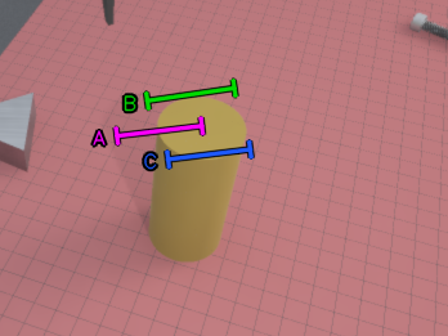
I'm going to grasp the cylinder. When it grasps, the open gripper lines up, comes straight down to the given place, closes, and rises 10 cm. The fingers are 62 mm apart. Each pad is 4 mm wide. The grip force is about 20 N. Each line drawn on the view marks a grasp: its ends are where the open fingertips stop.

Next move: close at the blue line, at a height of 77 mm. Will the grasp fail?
Yes.
